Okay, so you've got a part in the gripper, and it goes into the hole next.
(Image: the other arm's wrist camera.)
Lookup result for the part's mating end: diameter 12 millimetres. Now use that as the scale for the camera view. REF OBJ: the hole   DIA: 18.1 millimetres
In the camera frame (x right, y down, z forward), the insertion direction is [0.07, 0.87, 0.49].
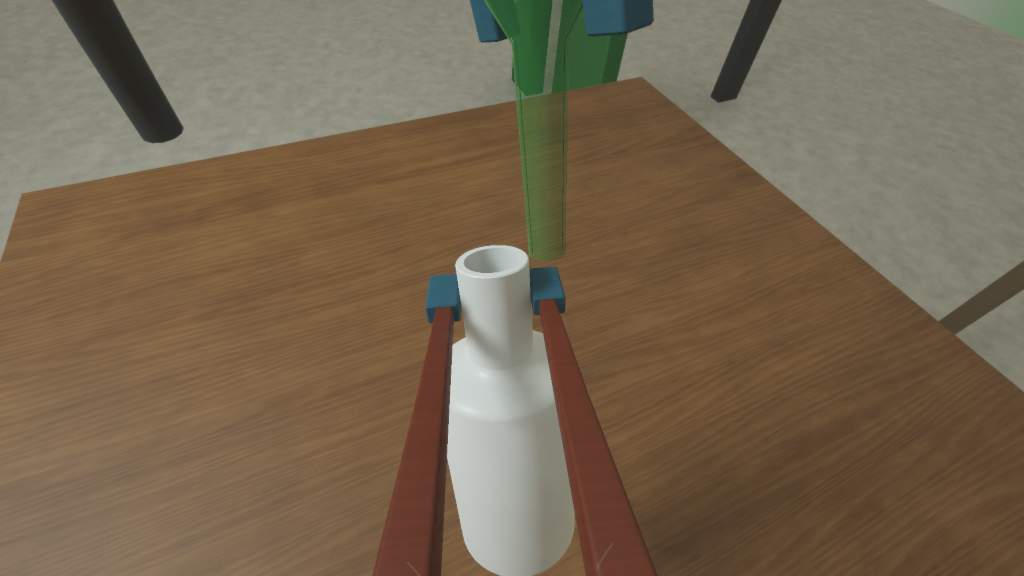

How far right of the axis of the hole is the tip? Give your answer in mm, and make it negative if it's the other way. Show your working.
Tip at x=547, y=253, hole at x=491, y=259
Gap along the axis ≈ 11.2 mm
Pushed straight in, it lands at x=548, y=290
Its miss has a component of 54.1 px right
Scale that way ≈ 3.38 px/mm
Offset = 54.1 / 3.38 = 16.0 mm
Answer: 16.0
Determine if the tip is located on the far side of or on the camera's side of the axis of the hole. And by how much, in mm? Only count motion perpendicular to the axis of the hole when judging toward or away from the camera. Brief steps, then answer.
Tip at x=547, y=253, hole at x=491, y=259
Gap along the axis ≈ 11.2 mm
Pushed straight in, it lands at x=548, y=290
Its miss has a component of 34.0 px towards the camera
Scale that way ≈ 1.57 px/mm
Offset = 34.0 / 1.57 = 21.7 mm
Answer: Camera's side, 21.7 mm
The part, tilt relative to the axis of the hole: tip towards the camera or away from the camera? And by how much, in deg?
0°
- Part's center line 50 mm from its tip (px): x=540, y=34
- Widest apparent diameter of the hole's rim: 57 px
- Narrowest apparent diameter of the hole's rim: 25 px
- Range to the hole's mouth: 14.3 cm
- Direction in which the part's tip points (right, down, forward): [0.07, 0.87, 0.49]
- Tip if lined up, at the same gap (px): x=488, y=226
